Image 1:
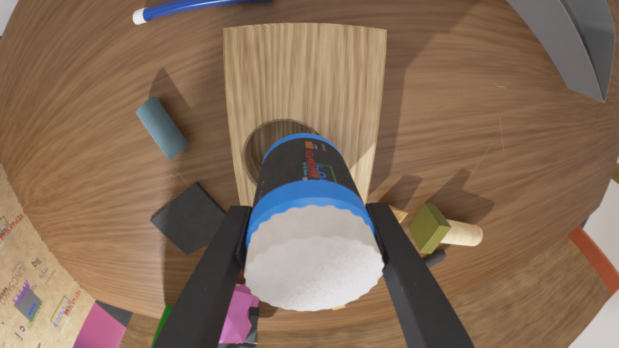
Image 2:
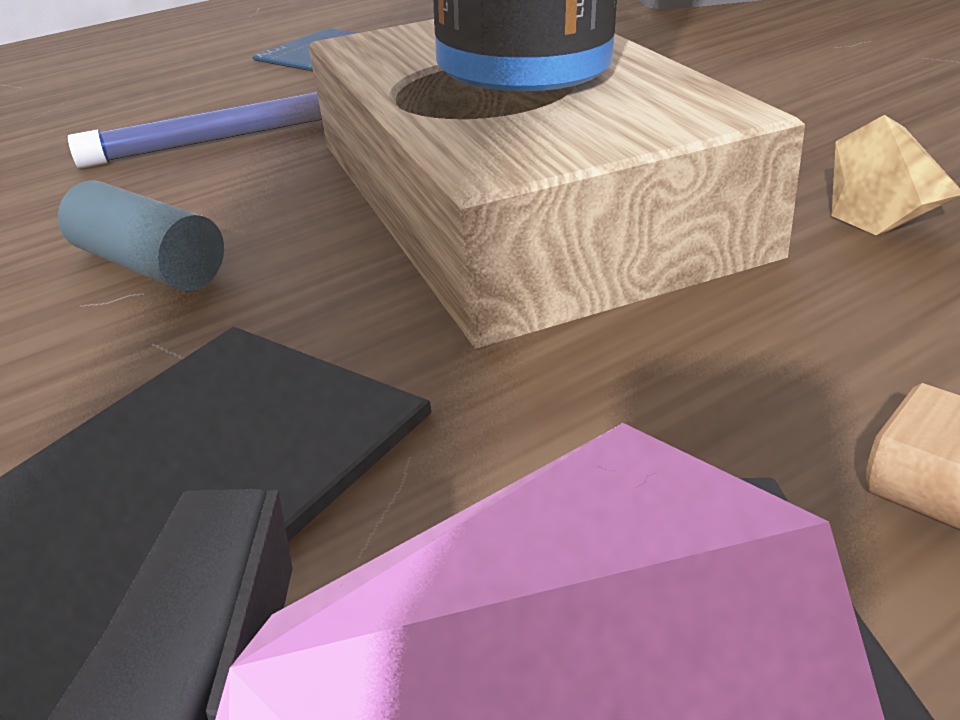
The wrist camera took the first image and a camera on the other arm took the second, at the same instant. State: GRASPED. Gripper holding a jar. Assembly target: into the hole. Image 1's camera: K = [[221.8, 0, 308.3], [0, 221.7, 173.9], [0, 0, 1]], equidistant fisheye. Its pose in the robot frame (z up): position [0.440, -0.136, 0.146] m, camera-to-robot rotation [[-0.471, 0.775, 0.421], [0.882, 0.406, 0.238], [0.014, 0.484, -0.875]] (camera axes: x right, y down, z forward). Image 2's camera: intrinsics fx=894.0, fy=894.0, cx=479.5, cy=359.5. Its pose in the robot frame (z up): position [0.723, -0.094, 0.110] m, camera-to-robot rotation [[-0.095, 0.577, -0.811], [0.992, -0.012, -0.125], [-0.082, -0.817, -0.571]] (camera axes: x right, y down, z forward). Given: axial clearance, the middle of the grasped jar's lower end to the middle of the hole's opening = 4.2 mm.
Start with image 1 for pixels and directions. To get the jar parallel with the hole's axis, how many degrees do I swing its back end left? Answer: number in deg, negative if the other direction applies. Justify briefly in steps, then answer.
Leading end at [303, 170]
50 mm back along its center line: [310, 239]
If it were straight, that would be at [301, 236]
The difference has a component of 8.8 px right
At about 2.78 px/mm, that's 8.8 / 2.78 = 3.2 mm
Its back end leans asin(3.2 / 50) = 4° that way, so its leading end points left
Answer: +4
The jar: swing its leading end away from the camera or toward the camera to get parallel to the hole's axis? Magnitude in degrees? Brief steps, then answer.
If it were straight, the jar would be seen about 28° from end-on
It's seen about 30° from end-on
Its back end leans 30 - 28 = 2° away from the camera, so its leading end points toward the camera
Answer: 2 degrees away
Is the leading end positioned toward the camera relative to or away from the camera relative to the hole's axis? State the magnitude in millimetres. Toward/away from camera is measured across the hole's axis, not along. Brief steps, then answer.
Image 1: leading end at [303, 170], hole at [284, 161]
Image 2: leading end at [523, 64], hole at [483, 85]
Let g be the gap along the axis, d the offset away from image 1's camera, and s the offset to the right in image 1
s ≈ 10.6 mm
In image 1 it looks 3.1 mm out along the axis: 0.44 g + 0.89 d - 0.09 s = 3.1
In image 2 it looks 4.1 mm out along the axis: 0.95 g - 0.3 d + 0.08 s = 4.1
Solving: g = 4.2 mm, d = 2.5 mm
Answer: 2.5 mm away
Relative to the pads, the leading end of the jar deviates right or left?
Left
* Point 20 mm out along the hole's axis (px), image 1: [281, 179]
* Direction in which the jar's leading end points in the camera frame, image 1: [-0.07, -0.51, 0.86]
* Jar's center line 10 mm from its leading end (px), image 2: [524, 24]
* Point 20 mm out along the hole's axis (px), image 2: [476, 5]
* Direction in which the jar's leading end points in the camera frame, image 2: [0.01, 0.82, 0.58]
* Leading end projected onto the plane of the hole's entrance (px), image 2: [524, 81]
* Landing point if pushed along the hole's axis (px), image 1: [303, 167]
